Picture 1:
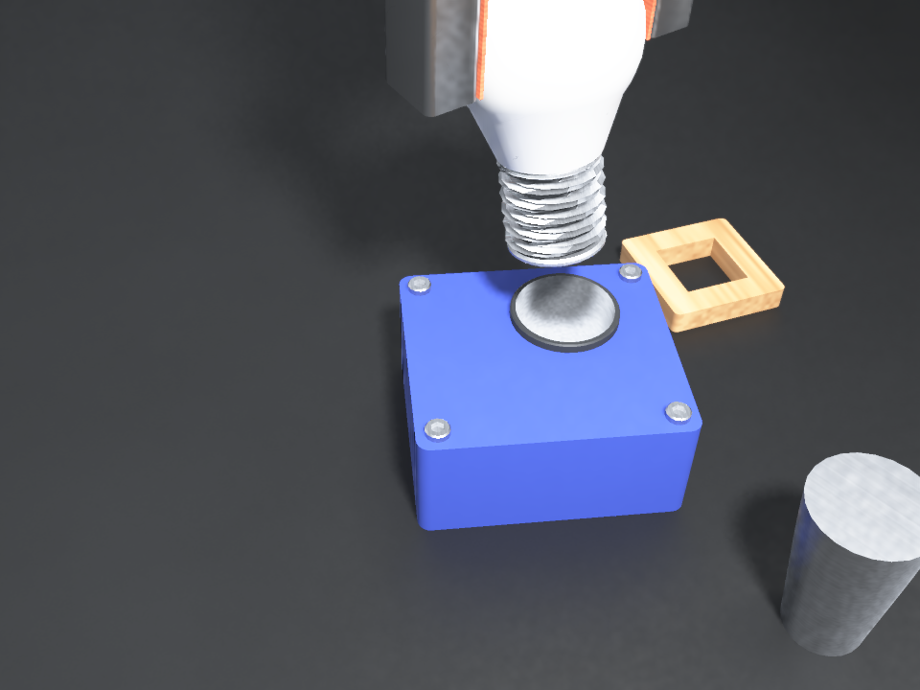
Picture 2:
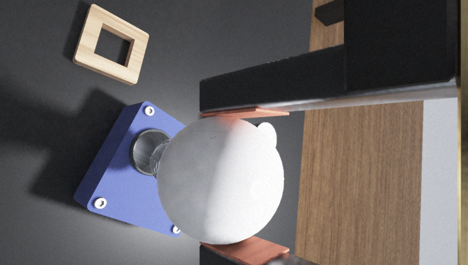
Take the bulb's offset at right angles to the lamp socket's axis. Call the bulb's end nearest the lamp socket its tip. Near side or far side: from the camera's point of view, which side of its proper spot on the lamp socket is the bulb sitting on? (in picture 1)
Near side
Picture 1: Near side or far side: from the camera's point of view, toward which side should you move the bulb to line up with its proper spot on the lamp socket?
Far side
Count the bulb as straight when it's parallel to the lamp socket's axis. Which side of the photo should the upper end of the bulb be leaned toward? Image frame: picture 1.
The right.
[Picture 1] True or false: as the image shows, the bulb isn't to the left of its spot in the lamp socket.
False
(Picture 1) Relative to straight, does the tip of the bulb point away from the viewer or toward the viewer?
toward
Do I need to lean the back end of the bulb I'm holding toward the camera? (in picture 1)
Yes.
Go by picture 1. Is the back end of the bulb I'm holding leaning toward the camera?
No.
